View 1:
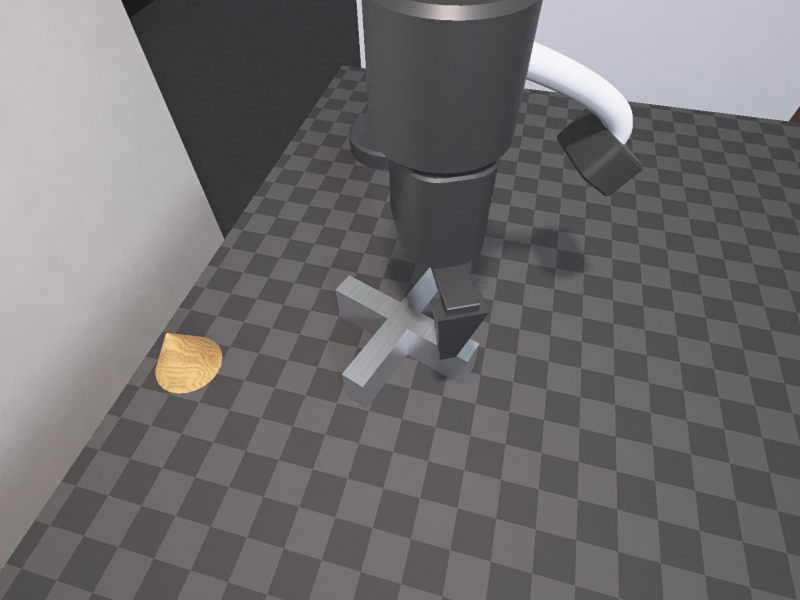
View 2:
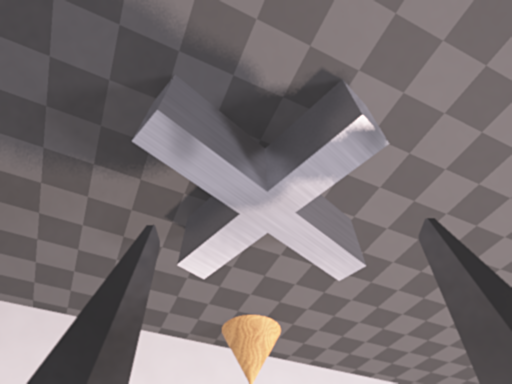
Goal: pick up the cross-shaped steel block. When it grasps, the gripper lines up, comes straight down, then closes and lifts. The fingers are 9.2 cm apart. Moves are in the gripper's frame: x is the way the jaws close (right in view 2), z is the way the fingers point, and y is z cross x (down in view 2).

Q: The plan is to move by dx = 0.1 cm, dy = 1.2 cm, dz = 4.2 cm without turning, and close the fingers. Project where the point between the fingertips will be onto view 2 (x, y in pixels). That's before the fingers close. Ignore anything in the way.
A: (283, 184)

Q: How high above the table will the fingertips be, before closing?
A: 1.8 cm

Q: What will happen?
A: It's held firmly, and lifts cleanly.

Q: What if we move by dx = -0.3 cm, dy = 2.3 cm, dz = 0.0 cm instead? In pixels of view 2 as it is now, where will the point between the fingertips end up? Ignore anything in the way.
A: (279, 271)

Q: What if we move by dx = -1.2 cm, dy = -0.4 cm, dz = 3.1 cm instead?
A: (253, 170)
